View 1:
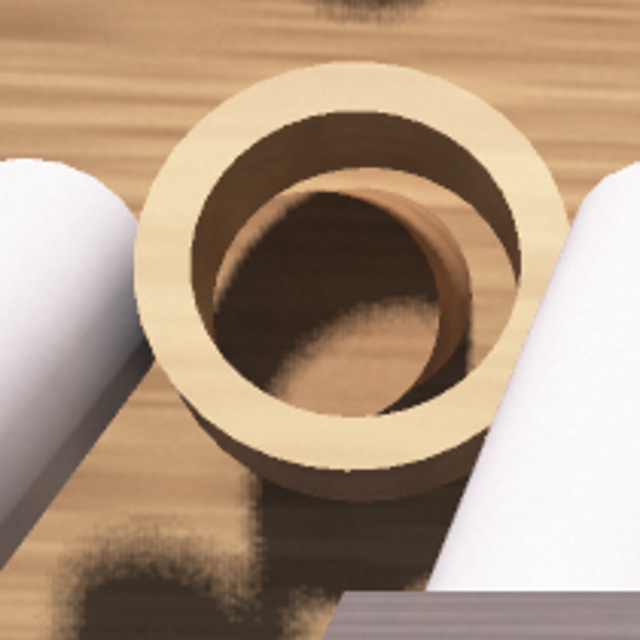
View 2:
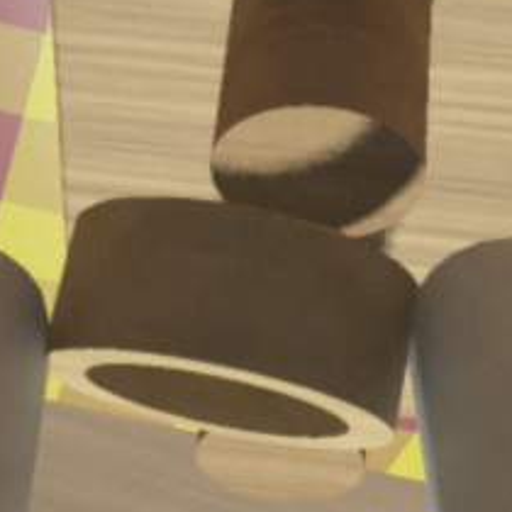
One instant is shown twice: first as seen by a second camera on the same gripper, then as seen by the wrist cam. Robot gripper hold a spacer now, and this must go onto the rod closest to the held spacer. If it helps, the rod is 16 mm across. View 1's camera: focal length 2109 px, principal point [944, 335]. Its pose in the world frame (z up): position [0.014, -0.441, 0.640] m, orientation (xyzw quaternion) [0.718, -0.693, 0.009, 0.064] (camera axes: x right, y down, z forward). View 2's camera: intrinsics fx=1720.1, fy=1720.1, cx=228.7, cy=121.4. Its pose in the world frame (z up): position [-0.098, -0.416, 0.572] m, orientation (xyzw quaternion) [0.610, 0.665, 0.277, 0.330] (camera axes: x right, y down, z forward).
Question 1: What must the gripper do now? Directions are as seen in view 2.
Swing the spacer's tail end 5.7° right and 19.2° to the near side, pivoting on its leading end. Move the spacer 4.5 mm right. Then slide it straight on.
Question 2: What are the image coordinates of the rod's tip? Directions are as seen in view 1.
[318, 309]
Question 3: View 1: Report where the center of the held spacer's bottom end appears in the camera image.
[368, 308]
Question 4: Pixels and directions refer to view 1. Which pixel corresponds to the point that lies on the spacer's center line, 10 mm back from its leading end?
[358, 264]
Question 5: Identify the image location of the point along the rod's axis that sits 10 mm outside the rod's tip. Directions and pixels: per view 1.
[287, 320]
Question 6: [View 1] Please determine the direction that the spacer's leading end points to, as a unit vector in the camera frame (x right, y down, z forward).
[-0.20, 0.25, 0.95]
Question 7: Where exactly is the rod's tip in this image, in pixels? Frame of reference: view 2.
[317, 175]
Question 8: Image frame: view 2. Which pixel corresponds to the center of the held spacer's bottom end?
[247, 256]
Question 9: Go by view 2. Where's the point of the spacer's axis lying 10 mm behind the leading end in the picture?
[218, 392]
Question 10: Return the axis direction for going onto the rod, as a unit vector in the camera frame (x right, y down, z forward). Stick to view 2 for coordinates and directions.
[0.10, -0.77, 0.63]
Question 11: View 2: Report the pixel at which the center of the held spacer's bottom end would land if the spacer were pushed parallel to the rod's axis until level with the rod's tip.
[256, 175]
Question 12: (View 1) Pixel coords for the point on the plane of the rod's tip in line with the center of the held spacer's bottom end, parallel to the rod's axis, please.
[386, 300]
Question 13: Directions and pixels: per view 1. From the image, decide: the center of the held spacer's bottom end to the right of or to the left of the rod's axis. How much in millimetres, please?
right, 4.5 mm
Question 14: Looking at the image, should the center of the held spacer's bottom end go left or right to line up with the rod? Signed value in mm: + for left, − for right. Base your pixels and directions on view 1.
4.5
